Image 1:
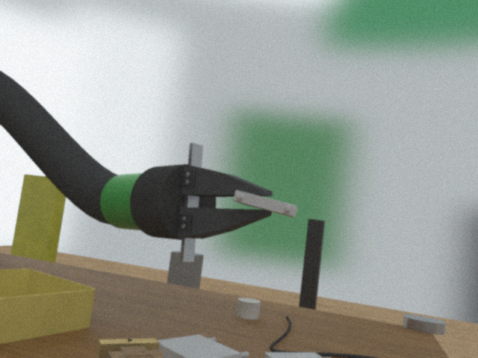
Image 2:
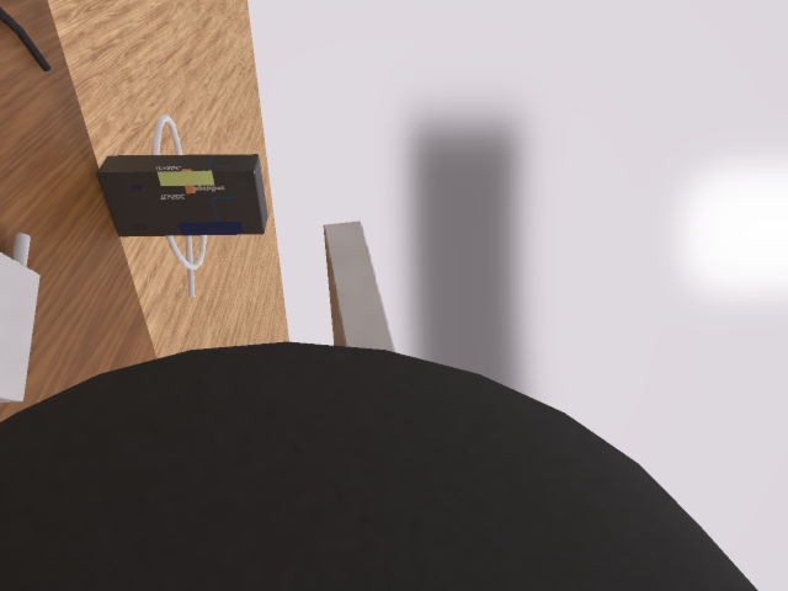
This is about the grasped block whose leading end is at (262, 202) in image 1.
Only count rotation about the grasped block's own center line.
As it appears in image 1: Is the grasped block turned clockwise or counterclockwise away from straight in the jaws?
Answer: clockwise
